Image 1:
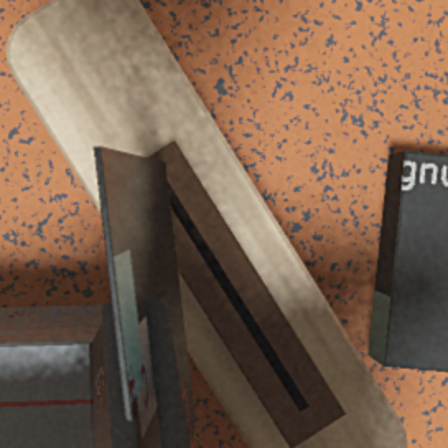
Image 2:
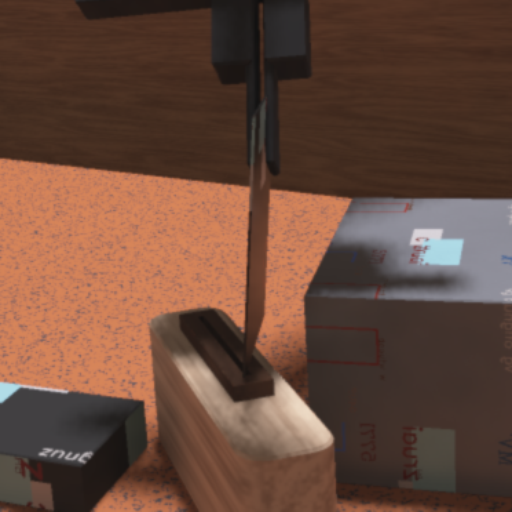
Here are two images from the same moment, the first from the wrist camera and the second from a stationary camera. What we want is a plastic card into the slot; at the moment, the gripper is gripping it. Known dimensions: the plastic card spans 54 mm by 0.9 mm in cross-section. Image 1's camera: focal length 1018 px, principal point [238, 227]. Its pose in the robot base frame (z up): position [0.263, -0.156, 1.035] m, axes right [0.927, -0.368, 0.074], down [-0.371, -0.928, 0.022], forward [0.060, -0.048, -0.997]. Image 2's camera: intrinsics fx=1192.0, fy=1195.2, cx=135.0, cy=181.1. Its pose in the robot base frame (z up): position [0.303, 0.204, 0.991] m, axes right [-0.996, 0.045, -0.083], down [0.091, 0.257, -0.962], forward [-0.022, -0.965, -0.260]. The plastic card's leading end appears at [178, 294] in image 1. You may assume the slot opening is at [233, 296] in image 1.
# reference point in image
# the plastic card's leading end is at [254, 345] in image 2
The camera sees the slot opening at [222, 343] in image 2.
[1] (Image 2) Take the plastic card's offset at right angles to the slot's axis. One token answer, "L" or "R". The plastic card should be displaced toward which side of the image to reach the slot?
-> L
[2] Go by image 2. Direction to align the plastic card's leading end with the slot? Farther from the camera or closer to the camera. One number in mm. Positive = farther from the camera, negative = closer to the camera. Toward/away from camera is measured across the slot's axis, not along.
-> +3
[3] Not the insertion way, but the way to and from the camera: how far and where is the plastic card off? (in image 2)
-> 3 mm too close to the camera
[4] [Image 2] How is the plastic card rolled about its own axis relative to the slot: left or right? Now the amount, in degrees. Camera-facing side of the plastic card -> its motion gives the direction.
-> 26° left
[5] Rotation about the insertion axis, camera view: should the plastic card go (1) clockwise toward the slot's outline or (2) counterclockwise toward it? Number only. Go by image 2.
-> 2
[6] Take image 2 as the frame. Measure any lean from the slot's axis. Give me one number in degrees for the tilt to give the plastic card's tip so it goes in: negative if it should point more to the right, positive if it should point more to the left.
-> -5°
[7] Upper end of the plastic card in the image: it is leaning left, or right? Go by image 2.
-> right
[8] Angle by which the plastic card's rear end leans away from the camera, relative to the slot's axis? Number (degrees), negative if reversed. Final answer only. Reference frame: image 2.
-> 0
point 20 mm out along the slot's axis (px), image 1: [240, 305]
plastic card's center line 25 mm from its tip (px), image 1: [168, 309]
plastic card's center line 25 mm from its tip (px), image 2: [256, 276]
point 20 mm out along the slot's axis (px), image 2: [219, 289]
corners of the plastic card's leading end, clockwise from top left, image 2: [261, 317], [264, 317], [245, 376], [243, 376]
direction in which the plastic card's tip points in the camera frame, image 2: [-0.01, 0.96, 0.27]
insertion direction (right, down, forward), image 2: [0.08, 0.96, 0.26]
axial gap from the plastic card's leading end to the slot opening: 0 mm
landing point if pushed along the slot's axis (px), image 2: [254, 346]
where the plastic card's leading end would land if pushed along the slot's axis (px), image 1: [178, 294]
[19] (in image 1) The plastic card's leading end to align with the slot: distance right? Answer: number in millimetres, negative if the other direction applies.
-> +11
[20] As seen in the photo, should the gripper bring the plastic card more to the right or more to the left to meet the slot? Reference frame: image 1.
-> It should bring it more to the right.
